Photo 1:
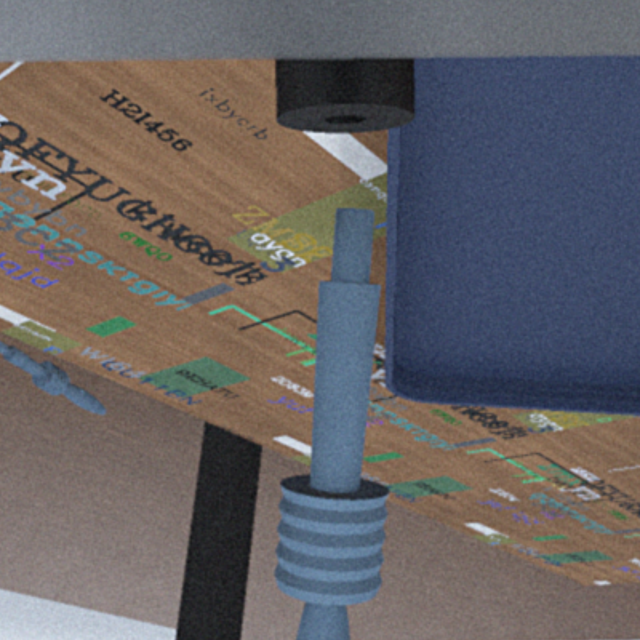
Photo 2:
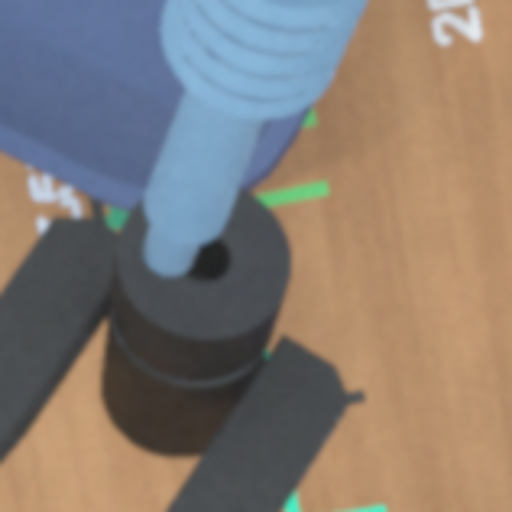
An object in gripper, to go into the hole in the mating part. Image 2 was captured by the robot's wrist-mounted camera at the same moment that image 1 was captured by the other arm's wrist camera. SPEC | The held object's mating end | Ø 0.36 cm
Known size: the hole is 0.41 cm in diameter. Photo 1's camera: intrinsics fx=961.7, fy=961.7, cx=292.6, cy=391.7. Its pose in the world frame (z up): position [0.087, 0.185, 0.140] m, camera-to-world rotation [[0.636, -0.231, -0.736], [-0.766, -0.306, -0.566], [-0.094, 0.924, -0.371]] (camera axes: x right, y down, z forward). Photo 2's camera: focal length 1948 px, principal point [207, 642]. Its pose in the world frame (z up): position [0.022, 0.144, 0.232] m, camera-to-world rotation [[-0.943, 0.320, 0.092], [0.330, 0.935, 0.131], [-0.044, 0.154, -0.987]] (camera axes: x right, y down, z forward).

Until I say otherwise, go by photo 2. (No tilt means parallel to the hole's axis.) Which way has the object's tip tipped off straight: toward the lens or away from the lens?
Toward the lens, by 2°.
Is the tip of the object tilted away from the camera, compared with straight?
No
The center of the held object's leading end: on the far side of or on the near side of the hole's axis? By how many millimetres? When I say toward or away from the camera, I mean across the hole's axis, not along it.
near side, 5.3 mm
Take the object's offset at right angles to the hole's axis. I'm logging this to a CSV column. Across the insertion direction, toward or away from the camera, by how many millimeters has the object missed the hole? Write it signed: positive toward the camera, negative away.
5.3
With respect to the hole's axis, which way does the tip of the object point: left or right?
left
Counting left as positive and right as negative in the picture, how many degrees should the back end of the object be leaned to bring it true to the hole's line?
6°
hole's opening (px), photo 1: [345, 119]
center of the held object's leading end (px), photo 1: [355, 209]
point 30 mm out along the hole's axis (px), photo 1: [347, 422]
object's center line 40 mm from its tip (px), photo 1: [324, 620]
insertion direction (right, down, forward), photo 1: [-0.01, -1.00, -0.07]
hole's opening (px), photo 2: [204, 257]
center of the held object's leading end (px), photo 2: [168, 254]
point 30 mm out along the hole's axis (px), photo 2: [253, 30]
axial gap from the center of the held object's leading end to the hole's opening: 9.5 mm
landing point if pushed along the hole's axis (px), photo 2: [157, 312]
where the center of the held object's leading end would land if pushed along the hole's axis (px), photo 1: [354, 105]
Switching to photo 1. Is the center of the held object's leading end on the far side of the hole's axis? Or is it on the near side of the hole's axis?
near side
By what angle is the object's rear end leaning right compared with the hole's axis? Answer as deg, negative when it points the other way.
-5
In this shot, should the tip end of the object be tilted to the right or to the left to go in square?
It should be tilted to the left.
